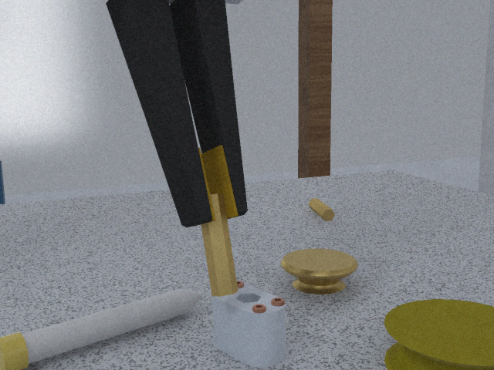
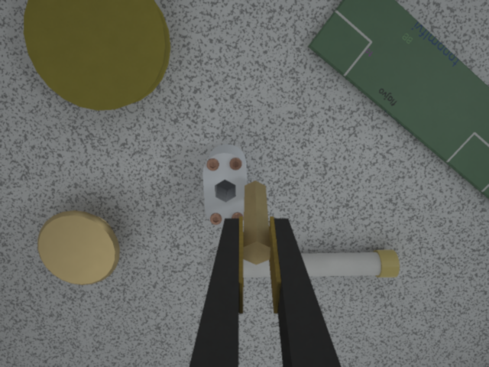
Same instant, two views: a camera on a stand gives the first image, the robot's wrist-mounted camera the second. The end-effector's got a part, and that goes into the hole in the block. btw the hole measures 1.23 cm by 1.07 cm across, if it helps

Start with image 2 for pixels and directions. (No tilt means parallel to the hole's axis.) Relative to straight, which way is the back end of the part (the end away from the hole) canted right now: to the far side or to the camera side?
Far side
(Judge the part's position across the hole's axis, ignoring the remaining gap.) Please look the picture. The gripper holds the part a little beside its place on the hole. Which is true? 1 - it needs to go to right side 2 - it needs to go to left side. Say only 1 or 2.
2
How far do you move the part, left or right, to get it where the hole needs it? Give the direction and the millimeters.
15 mm left
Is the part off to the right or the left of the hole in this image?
The right
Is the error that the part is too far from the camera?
No
